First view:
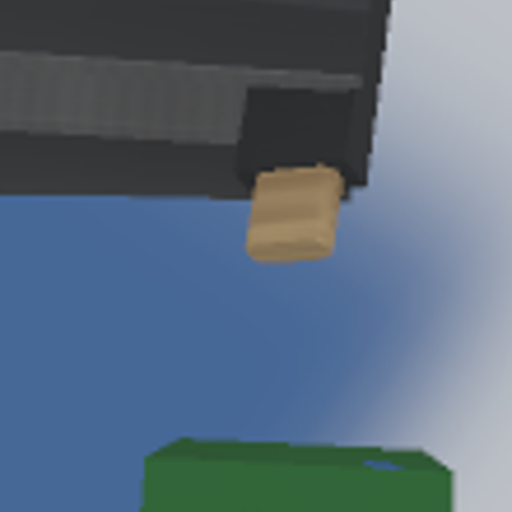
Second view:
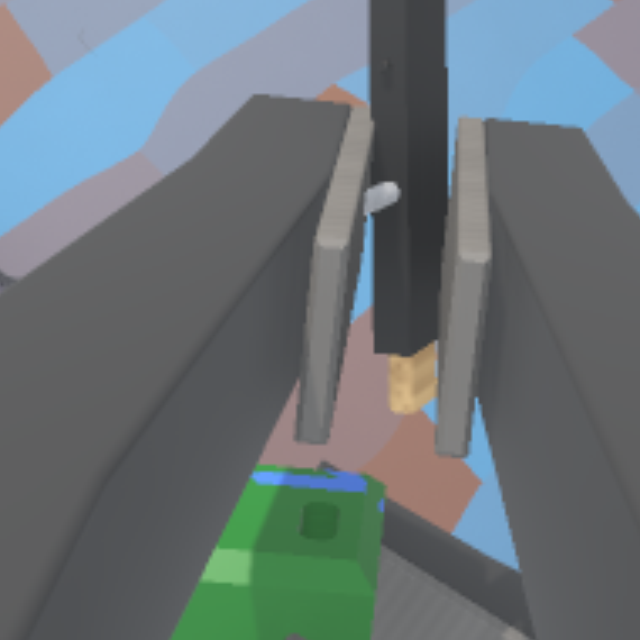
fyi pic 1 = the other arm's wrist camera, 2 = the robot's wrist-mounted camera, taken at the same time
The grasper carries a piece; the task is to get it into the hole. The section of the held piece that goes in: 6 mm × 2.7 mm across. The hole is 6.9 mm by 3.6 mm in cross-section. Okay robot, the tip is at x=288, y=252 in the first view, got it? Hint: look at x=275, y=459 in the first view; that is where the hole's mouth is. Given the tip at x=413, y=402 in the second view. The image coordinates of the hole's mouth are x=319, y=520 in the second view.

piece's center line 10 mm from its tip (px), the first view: x=308, y=125
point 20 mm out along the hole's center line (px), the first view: x=291, y=188
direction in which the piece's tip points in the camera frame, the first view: [-0.09, 0.87, -0.48]
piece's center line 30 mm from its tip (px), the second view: x=409, y=77
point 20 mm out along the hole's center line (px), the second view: x=341, y=313
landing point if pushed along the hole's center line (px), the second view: x=399, y=527
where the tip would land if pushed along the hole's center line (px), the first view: x=278, y=426
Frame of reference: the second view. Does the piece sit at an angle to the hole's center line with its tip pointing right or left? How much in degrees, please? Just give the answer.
right, 7°
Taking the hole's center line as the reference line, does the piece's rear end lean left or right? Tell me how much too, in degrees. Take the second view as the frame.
left, 7°
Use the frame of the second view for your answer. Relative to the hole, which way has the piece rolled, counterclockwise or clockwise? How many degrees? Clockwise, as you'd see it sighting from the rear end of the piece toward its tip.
clockwise, 25°
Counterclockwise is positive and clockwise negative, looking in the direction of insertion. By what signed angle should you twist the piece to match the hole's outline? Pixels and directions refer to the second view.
+25°
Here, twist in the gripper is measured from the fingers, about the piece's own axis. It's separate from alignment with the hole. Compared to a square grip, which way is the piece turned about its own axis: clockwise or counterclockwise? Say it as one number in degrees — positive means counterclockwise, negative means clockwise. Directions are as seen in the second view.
-26
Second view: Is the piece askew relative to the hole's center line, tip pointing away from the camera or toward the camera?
toward
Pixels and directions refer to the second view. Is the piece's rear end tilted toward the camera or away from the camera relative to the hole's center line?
away
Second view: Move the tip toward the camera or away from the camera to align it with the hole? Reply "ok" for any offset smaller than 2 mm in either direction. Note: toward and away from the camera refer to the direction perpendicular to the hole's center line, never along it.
ok
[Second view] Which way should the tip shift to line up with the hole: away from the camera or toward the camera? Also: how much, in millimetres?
toward, 0.1 mm
